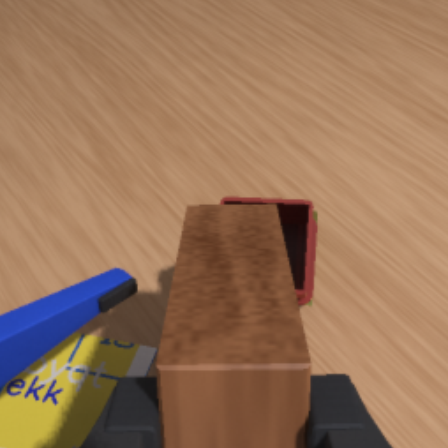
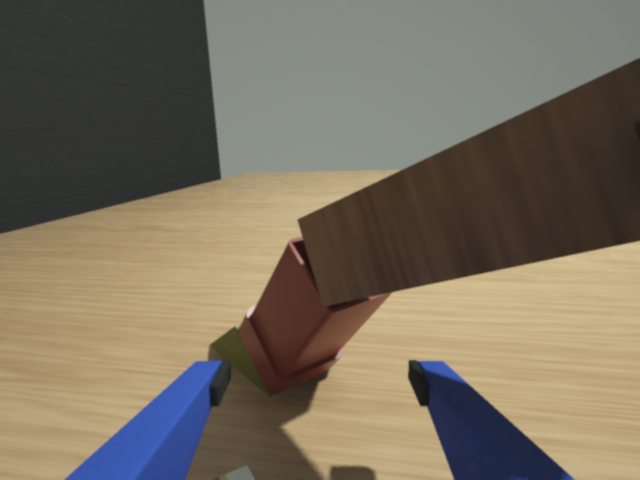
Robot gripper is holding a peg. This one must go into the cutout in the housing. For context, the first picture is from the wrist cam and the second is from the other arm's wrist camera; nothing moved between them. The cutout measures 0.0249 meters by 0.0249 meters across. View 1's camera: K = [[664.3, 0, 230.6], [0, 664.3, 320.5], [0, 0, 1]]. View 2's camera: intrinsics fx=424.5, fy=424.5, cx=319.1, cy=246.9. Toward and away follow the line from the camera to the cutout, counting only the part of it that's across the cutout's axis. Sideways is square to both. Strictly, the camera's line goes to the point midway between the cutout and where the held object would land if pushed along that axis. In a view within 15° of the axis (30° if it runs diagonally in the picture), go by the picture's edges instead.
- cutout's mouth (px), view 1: (263, 245)
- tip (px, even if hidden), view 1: (232, 245)
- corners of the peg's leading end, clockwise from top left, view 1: (189, 206), (273, 205), (272, 283), (192, 284)
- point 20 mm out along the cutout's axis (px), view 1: (259, 236)
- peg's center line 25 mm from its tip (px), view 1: (232, 281)
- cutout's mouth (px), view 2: (342, 265)
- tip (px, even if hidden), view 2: (339, 254)
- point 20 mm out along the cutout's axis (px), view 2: (371, 224)
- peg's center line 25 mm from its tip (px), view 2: (409, 231)
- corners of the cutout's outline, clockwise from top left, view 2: (291, 242), (351, 229), (392, 287), (331, 309)
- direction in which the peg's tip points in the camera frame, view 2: [-0.64, 0.24, 0.73]
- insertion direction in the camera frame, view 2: [-0.37, 0.61, 0.70]
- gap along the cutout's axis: 10.6 mm
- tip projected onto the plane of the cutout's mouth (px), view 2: (325, 275)
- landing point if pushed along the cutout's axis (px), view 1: (235, 249)
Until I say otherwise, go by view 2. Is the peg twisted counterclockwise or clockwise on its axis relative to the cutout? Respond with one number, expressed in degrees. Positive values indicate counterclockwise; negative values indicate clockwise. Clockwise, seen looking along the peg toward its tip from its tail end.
3
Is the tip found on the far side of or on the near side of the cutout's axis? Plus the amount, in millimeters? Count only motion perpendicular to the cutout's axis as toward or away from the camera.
7.9 mm to the near side
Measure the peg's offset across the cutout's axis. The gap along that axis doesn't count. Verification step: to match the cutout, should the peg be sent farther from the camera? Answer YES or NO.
YES
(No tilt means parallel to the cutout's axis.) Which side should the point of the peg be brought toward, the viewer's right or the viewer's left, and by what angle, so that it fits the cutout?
The viewer's right, 26°
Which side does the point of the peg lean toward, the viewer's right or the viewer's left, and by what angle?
The viewer's left, 26°
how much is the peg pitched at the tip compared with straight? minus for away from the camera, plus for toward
-7°
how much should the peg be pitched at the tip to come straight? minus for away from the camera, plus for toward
+7°
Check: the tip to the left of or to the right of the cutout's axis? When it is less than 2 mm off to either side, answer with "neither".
left
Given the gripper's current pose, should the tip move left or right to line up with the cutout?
right
